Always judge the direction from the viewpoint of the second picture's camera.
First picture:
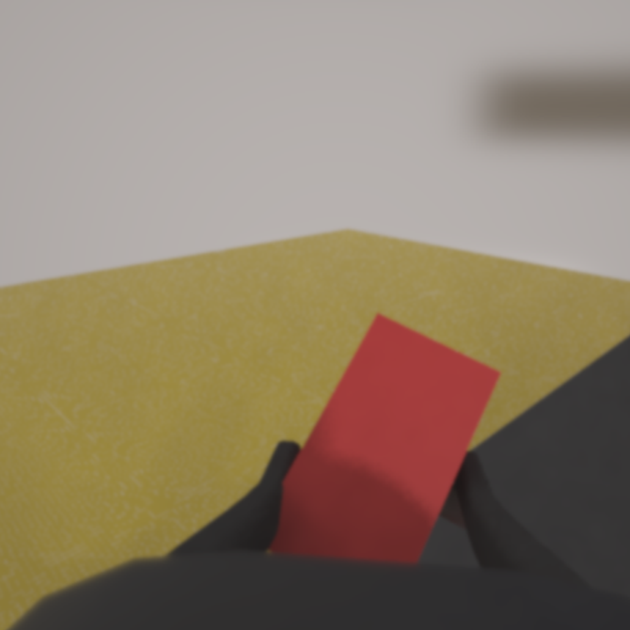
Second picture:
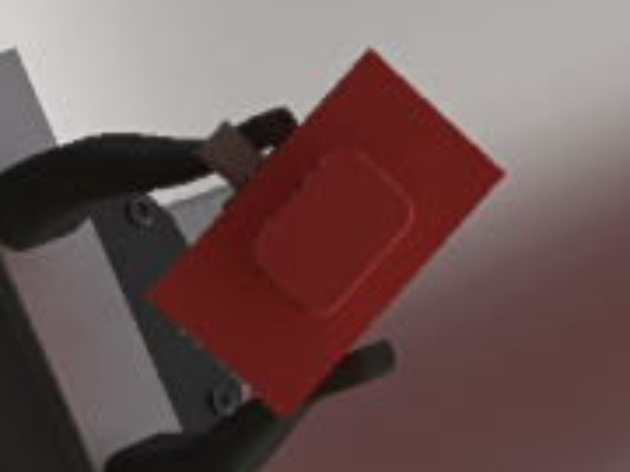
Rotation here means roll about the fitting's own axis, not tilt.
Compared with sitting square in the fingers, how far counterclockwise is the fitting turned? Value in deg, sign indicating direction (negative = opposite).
25.2

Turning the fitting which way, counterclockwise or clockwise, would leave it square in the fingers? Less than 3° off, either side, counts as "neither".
clockwise
